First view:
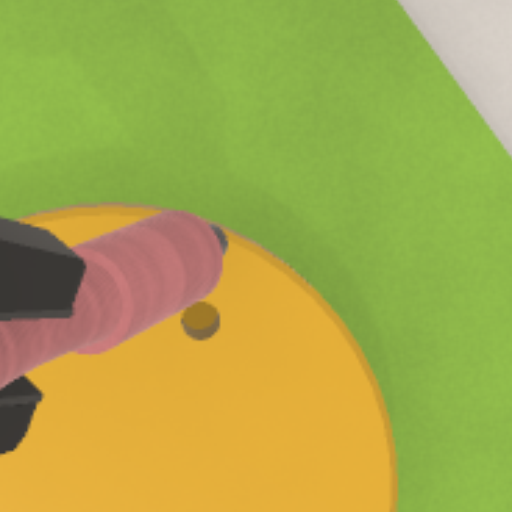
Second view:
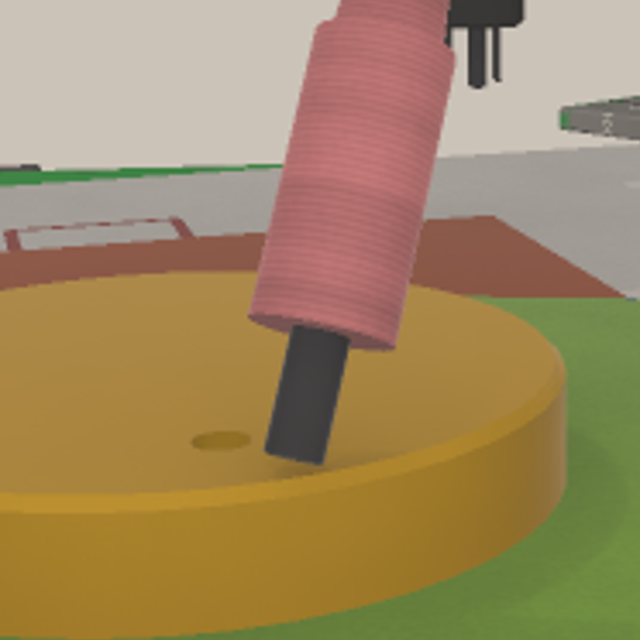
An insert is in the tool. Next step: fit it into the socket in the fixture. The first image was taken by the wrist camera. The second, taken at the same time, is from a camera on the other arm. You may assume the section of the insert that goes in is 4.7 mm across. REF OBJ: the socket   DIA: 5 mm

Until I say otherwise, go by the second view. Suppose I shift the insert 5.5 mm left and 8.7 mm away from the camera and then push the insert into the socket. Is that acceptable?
Not yet. Swing the insert's back end 15 deg left and 22 deg toward the camera, pivoting on its tip. Then make that move, and slide it straight in.
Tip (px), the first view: [211, 242]
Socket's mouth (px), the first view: [200, 320]
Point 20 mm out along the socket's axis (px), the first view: [206, 344]
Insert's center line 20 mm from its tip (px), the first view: [140, 274]
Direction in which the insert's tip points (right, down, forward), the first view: [0.36, -0.20, 0.91]
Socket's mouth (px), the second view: [221, 440]
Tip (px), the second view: [293, 458]
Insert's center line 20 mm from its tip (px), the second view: [349, 206]
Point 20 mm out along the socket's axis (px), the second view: [211, 196]
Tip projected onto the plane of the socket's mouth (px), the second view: [293, 473]
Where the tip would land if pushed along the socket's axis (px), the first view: [211, 241]
